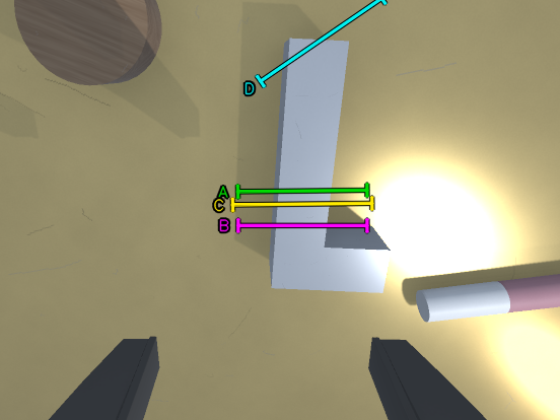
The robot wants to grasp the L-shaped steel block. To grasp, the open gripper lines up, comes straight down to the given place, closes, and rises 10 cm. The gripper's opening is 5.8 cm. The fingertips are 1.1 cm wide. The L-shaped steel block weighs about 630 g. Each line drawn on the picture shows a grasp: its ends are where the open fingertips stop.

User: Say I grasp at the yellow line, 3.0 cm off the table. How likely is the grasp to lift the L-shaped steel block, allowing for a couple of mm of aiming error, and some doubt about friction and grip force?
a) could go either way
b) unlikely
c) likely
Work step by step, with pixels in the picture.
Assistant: Open fingertips: (232, 204) and (372, 203)
Way in: clear.
Between the pads: nothing. They close 0.3 cm short of it.
Answer: b
